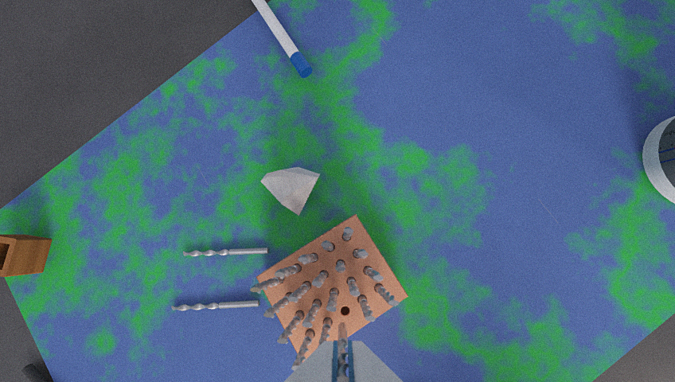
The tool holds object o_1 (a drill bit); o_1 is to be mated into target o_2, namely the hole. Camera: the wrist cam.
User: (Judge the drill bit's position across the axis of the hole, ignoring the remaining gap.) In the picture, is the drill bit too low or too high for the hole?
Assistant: It's too low in the picture.
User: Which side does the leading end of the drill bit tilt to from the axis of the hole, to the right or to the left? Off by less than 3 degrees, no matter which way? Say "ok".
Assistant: ok
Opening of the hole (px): [345, 310]
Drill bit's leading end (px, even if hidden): [342, 326]
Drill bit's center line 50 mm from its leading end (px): [342, 367]
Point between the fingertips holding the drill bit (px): [342, 347]
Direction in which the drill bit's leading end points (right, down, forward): [0.01, 0.21, 0.98]
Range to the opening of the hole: 16.1 cm
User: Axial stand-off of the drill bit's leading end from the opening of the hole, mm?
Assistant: Hard to tell when looking along the axis: probably 7 to 24 mm. A side view would settle it.
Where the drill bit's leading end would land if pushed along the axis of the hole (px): [342, 321]
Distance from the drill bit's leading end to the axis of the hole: 5.3 mm
